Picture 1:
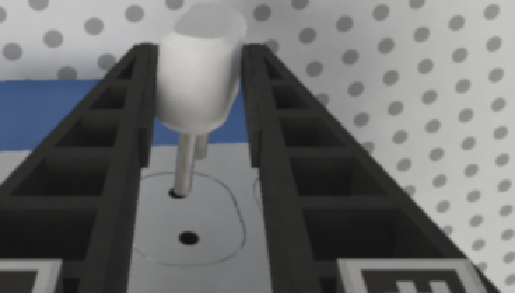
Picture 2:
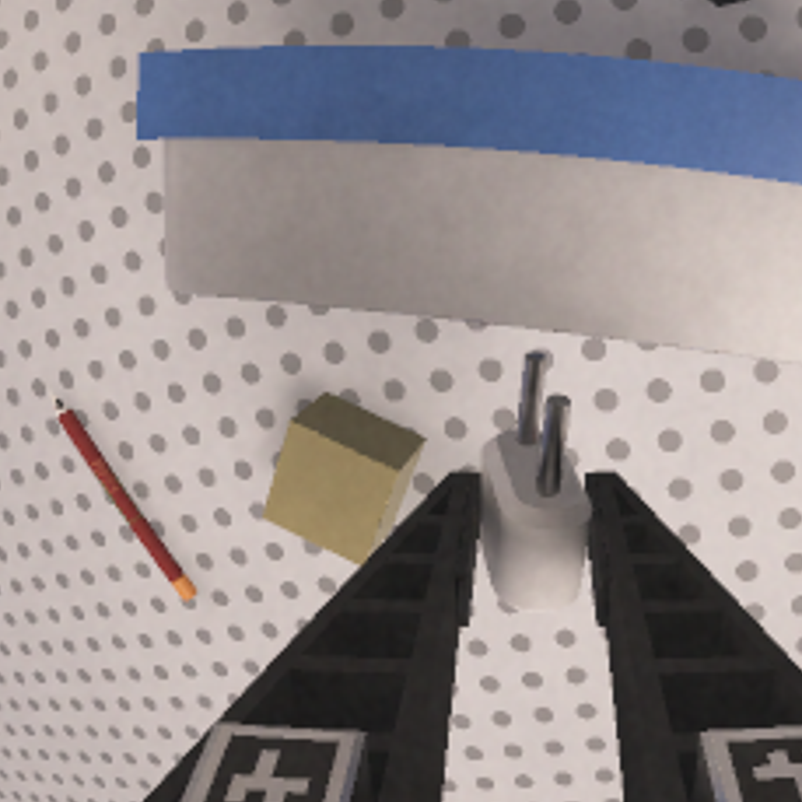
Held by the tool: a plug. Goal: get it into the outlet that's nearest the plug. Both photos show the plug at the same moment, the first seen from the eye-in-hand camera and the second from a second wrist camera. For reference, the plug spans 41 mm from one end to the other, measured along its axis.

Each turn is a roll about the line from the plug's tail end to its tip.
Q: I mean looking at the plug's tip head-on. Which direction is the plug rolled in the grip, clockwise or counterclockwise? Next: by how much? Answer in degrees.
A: Counterclockwise, 12°
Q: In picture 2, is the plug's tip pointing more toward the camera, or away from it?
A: Toward
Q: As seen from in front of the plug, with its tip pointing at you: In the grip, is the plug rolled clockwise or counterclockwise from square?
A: Counterclockwise
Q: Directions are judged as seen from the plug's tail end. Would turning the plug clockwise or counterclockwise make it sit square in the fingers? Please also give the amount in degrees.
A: Counterclockwise, 12°
